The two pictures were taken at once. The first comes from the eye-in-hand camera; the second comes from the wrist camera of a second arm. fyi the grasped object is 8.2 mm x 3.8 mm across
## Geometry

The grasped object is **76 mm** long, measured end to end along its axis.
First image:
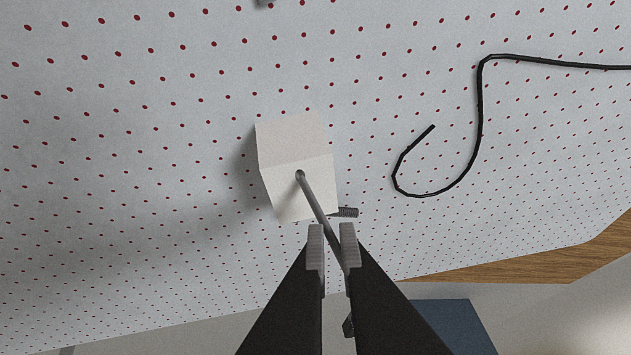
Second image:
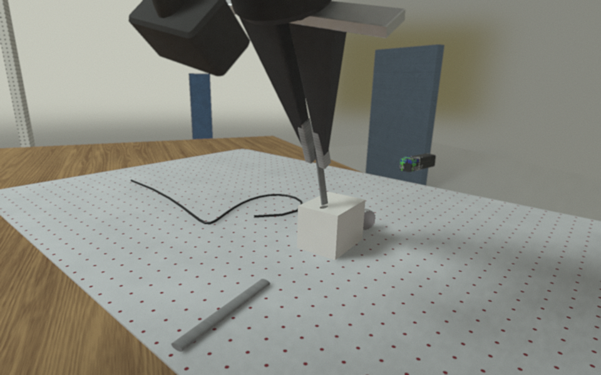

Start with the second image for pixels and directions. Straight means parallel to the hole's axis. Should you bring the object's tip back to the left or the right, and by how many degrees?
The left, 9°

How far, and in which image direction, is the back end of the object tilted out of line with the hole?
9° to the left

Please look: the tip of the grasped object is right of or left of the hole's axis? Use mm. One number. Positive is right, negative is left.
0.6

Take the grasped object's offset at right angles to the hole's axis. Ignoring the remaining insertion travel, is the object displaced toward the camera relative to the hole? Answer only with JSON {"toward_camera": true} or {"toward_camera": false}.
{"toward_camera": false}

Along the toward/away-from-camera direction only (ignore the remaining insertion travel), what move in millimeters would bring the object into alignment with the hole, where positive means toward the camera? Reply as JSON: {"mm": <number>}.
{"mm": 1.8}

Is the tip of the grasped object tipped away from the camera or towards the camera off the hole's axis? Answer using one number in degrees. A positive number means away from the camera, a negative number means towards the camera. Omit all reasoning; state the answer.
-6

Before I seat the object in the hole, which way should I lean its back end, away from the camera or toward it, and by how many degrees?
Toward the camera, by 6 degrees.
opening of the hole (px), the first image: (300, 175)
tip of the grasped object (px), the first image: (302, 180)
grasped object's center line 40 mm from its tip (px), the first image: (335, 245)
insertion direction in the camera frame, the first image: [-0.19, -0.72, 0.67]
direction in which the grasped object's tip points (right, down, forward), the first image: [-0.37, -0.66, 0.65]
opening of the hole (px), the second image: (323, 206)
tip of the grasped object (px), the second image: (324, 204)
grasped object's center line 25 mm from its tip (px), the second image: (320, 173)
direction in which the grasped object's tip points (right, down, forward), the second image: [0.13, 0.97, 0.18]
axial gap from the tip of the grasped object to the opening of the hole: 1.9 mm
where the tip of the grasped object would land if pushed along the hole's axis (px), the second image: (324, 206)
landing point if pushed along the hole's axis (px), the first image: (301, 178)

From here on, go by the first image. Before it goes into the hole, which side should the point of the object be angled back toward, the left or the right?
It should be angled back toward the right.

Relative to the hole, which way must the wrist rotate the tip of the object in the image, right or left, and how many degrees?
Right, 11 degrees
